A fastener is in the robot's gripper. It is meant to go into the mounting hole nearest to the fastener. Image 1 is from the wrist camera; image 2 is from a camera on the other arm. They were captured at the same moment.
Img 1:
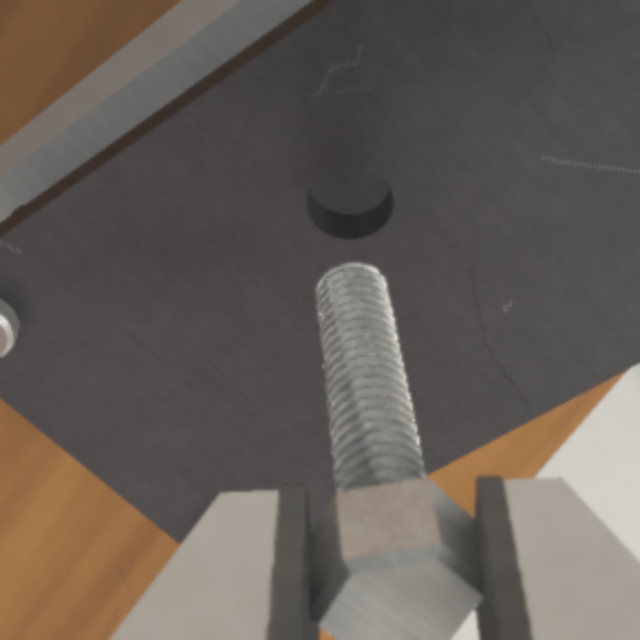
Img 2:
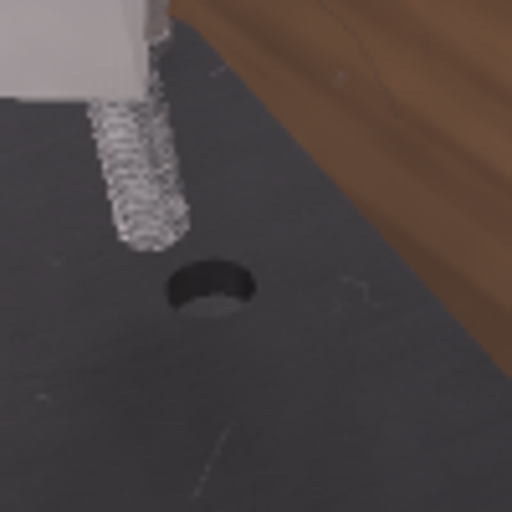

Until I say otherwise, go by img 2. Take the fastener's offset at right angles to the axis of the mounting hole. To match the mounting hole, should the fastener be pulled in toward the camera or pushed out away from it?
Pulled in
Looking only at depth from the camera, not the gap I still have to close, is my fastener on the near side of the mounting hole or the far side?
It's on the far side.
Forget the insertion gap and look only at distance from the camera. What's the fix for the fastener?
Move it toward the camera.
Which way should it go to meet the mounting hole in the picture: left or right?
Right
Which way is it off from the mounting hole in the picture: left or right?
Left
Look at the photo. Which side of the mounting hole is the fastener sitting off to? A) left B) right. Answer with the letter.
A
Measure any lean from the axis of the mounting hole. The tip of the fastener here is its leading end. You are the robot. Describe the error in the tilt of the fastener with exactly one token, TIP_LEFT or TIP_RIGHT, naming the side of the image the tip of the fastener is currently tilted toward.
TIP_RIGHT
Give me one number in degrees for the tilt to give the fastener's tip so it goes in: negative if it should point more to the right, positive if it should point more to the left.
+4°
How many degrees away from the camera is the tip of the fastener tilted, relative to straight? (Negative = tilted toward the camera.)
5°
